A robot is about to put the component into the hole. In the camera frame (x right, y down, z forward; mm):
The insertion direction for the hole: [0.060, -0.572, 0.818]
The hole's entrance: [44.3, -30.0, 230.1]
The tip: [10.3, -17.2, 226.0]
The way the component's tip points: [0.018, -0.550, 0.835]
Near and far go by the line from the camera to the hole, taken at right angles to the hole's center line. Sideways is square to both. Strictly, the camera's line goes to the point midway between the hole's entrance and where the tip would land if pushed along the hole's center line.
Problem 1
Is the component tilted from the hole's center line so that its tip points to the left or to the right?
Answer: left

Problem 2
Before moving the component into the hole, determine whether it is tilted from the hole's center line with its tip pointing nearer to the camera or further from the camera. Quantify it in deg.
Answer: further, 1.2°

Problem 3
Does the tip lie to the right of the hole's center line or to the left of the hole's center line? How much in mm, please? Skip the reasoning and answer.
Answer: left, 34 mm

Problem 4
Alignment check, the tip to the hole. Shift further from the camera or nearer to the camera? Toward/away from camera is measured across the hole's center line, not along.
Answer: nearer
